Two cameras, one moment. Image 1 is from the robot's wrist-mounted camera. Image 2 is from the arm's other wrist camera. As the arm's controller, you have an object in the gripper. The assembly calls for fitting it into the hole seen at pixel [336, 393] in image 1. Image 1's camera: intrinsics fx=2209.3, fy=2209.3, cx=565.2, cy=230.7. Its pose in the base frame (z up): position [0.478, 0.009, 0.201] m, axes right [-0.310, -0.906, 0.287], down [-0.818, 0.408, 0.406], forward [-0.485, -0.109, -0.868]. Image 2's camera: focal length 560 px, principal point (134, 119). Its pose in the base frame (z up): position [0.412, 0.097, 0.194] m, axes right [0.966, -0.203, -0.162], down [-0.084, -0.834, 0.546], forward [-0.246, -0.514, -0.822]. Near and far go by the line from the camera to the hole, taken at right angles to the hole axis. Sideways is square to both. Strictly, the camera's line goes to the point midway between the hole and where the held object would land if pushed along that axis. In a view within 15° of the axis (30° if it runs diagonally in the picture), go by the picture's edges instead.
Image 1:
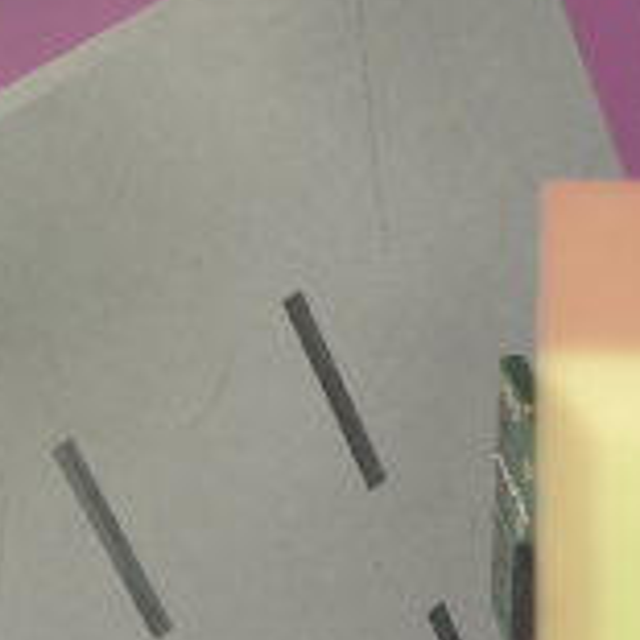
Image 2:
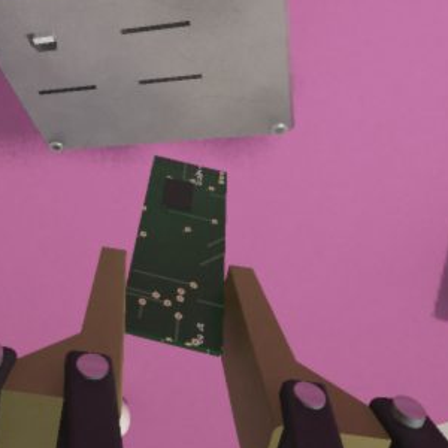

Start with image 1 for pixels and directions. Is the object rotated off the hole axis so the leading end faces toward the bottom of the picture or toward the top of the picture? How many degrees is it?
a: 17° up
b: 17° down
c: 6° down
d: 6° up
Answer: a

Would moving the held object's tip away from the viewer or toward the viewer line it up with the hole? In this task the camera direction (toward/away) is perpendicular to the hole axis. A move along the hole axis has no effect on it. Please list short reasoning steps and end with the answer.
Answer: Image 1: leading end at (505, 483), hole at (336, 393)
Image 2: leading end at (190, 165), hole at (169, 79)
Let g be the gap along the axis, d the offset away from image 1's camera, and s the offset downward in image 1
s ≈ -1.4 mm
In image 1 it looks 13.6 mm out along the axis: 0.57 g + 0.82 d + 0.01 s = 13.6
In image 2 it looks 7.2 mm across the axis (right is positive): -0.75 d - 0.66 s = 7.2
Solving: g = 35.9 mm, d = -8.4 mm
Answer: Away

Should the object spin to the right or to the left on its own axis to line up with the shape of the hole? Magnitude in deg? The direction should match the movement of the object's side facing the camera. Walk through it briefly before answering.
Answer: Across its leading end, its midline runs from (494, 484) to (516, 482)
Matched to the hole, that would run from (495, 487) to (515, 478)
So it's rolled about 22° to the right
Answer: 22° left

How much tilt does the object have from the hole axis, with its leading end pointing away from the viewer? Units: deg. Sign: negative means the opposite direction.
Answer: 10

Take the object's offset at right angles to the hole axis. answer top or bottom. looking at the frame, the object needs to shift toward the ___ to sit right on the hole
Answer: bottom

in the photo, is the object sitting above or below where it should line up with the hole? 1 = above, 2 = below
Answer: 1
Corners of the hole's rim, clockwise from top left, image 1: (281, 301), (300, 289), (387, 479), (369, 491)
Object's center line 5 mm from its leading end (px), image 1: (521, 519)
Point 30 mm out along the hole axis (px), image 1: (524, 518)
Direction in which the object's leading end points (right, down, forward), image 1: [-0.25, -0.41, 0.88]
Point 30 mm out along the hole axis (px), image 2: (164, 155)
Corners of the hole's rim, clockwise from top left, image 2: (137, 80), (201, 74), (202, 78), (139, 84)
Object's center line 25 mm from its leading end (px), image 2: (182, 226)
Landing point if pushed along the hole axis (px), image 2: (193, 71)
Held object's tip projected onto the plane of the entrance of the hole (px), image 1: (276, 334)

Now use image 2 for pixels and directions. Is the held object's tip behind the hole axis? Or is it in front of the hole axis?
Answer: In front

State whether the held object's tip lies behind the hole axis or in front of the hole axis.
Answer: In front
